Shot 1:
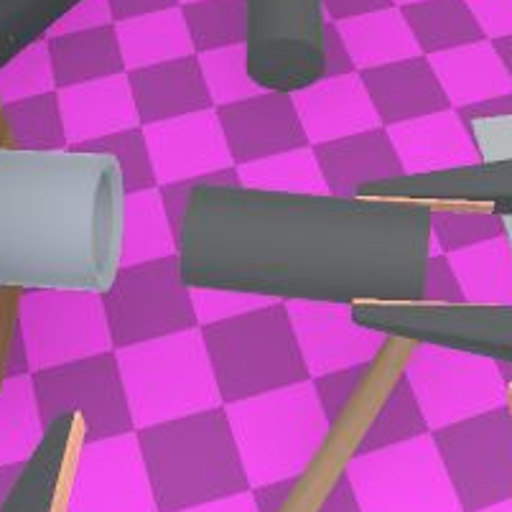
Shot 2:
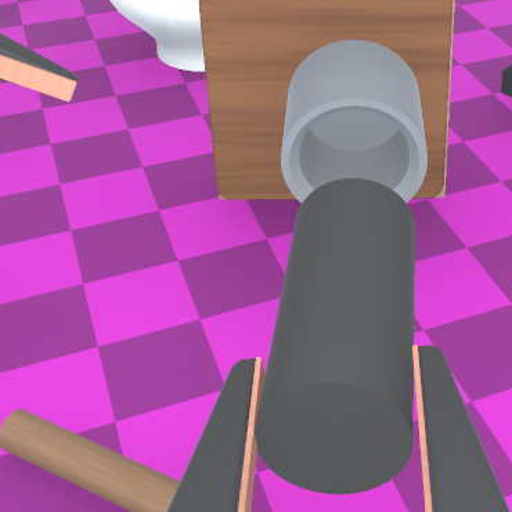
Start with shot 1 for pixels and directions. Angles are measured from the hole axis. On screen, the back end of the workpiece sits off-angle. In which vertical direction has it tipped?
Down

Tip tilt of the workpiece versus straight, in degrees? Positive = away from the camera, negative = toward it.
+2°

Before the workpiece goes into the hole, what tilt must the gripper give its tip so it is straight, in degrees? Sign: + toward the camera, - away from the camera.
+2°

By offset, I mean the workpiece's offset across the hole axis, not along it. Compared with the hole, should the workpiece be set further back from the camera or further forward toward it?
Further forward

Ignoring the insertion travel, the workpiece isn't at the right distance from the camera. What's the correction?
Bring it closer to the camera.

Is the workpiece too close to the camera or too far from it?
Too far

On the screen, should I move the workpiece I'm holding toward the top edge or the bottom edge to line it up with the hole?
top
